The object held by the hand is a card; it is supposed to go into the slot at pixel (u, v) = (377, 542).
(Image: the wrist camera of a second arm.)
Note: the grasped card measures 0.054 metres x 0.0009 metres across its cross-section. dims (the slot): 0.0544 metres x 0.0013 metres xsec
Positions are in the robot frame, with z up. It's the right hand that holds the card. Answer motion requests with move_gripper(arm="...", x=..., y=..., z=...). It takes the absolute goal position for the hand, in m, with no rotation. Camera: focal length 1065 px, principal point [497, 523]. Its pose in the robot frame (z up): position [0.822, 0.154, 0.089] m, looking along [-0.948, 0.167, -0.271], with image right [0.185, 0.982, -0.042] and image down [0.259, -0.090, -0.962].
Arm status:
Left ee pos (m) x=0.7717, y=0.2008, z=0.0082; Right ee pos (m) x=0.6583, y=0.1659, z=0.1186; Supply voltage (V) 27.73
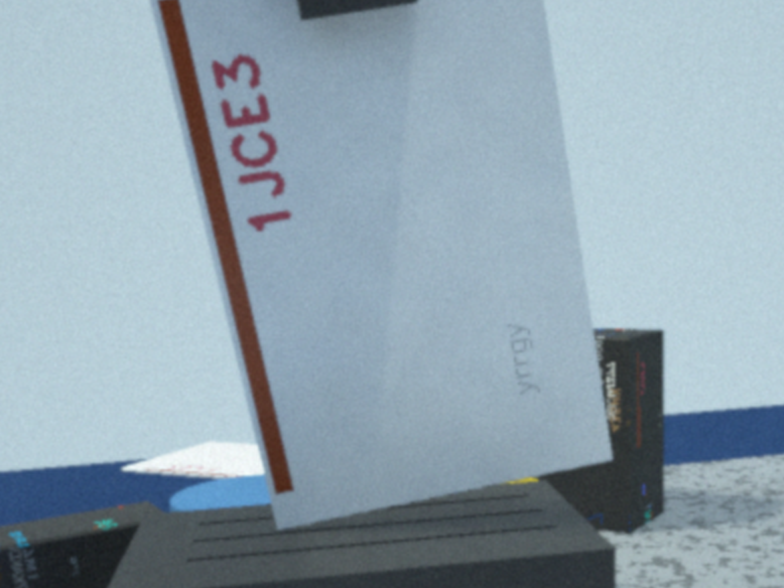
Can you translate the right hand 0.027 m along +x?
move_gripper(arm="right", x=0.6853, y=0.1659, z=0.1186)
